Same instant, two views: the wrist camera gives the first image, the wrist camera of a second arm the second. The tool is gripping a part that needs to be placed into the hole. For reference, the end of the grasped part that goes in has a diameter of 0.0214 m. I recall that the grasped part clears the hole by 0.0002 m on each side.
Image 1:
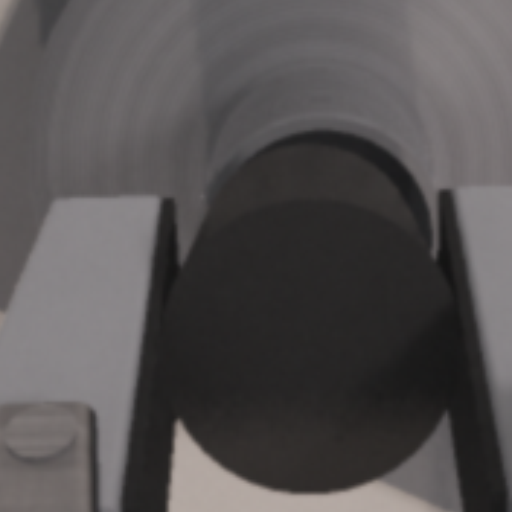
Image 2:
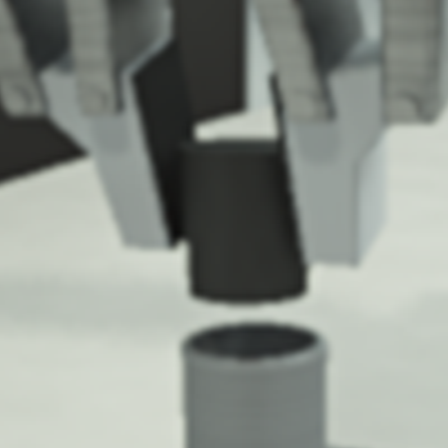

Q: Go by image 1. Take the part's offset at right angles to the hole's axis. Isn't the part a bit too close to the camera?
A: Yes

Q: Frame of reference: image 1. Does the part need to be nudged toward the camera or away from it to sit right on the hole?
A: Away from it

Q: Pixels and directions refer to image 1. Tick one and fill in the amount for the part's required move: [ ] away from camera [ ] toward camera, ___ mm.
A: Away from camera, 1.2 mm

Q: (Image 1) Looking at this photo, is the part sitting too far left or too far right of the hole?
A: It's sitting too far left.
